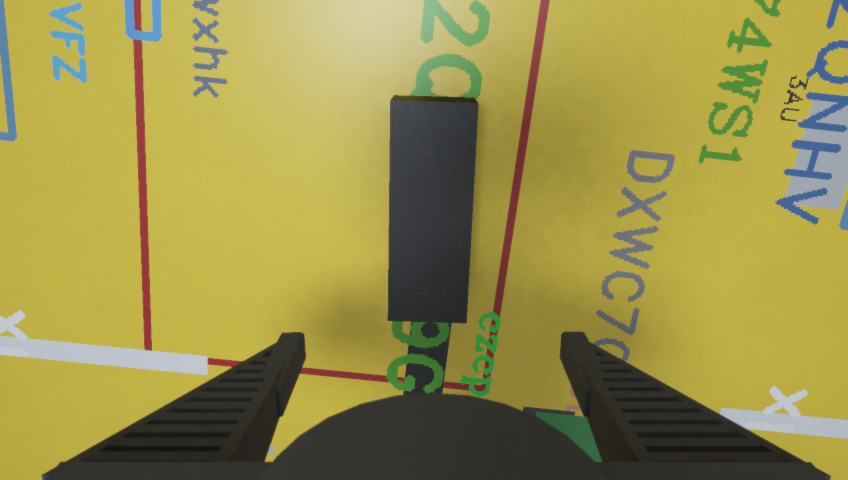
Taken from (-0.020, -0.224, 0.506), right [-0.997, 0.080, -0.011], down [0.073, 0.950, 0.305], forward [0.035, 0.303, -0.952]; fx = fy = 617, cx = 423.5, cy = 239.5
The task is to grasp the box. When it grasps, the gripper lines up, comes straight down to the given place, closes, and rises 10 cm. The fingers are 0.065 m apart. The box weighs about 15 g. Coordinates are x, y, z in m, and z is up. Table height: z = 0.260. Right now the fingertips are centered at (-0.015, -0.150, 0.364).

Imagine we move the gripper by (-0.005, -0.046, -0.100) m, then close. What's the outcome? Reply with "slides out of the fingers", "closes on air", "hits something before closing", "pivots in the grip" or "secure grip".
secure grip
